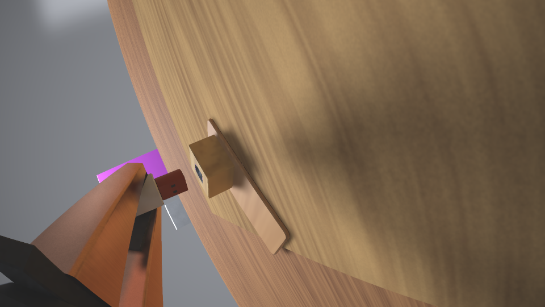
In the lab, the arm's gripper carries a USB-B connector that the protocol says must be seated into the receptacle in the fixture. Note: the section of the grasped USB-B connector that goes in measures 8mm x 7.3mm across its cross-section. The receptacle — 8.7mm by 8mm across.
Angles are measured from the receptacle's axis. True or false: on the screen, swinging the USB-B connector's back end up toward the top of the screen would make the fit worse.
True

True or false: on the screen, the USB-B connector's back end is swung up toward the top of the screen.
True

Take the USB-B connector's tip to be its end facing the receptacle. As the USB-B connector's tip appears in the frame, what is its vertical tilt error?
Tip tilted down

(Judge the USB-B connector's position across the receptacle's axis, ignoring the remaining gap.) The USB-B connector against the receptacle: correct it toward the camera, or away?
away
